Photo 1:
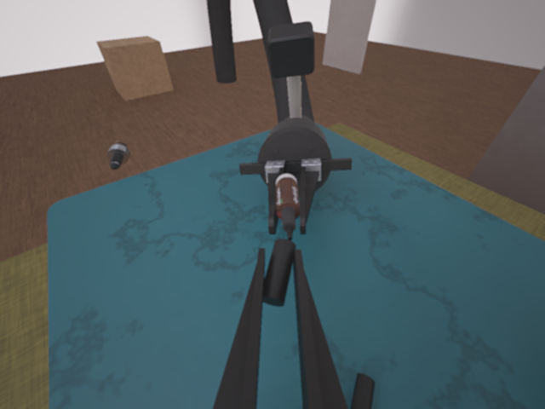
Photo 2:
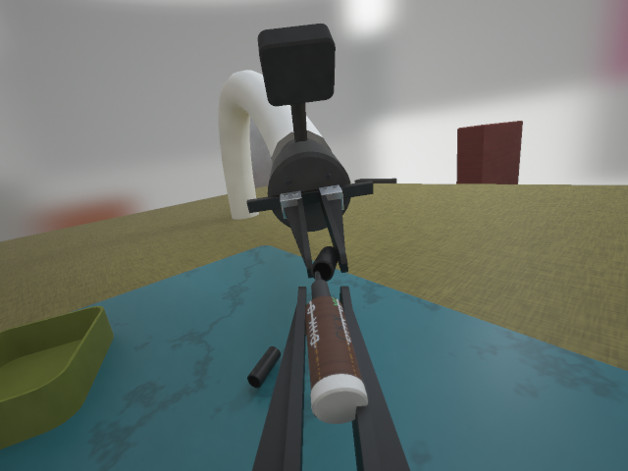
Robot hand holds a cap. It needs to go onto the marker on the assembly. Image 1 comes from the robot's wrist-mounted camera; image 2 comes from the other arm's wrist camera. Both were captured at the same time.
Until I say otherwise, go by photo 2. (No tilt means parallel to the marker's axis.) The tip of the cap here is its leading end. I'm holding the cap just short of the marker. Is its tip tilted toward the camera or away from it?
Toward the camera.
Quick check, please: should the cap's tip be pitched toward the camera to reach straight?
No
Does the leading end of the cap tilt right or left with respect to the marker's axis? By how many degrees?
left, 12°
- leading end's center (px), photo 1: (285,244)
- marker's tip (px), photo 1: (290,239)
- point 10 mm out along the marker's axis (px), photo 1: (290,252)
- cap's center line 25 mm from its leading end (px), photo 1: (274,291)
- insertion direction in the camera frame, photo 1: [0.02, -0.52, 0.85]
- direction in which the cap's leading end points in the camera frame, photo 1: [0.25, -0.75, 0.62]
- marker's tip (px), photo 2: (317,273)
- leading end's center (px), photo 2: (322,271)
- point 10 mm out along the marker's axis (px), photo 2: (315,262)
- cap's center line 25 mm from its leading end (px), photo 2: (328,257)
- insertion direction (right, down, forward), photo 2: [0.08, 0.43, -0.90]
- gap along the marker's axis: 2.8 mm
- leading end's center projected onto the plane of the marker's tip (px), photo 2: (322,274)
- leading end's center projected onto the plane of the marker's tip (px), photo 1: (285,240)
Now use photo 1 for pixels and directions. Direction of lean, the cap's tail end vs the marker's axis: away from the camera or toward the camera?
away
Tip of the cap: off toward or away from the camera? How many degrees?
Toward, 18°
